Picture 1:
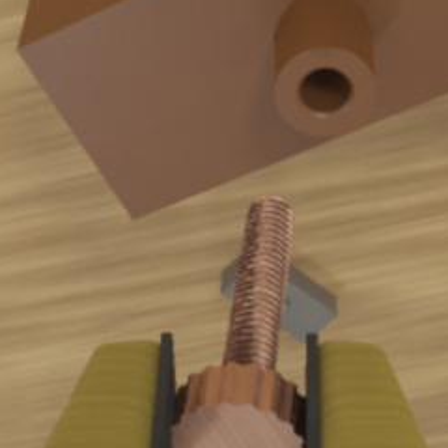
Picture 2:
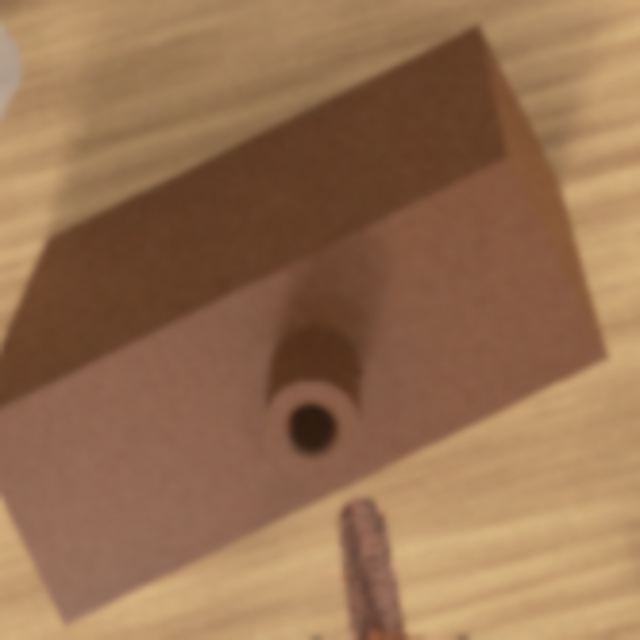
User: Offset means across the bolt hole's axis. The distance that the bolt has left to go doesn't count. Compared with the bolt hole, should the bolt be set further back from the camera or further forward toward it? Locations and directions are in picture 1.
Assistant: Further forward

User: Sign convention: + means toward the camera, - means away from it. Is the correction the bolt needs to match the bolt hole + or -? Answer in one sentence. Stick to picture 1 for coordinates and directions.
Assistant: The correction is +.

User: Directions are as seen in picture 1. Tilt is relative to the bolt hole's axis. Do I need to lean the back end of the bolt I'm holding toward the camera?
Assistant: Yes.

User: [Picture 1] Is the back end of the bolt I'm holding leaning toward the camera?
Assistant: No.

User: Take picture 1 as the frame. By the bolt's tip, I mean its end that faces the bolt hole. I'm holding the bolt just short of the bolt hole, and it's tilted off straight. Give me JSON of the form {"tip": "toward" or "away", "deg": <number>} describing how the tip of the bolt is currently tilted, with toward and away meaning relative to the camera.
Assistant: {"tip": "toward", "deg": 4}

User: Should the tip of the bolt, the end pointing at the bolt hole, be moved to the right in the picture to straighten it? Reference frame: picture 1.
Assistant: No

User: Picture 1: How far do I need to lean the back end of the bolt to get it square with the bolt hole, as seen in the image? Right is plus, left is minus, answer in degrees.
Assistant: 5°

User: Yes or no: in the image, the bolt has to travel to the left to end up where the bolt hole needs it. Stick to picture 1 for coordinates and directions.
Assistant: No
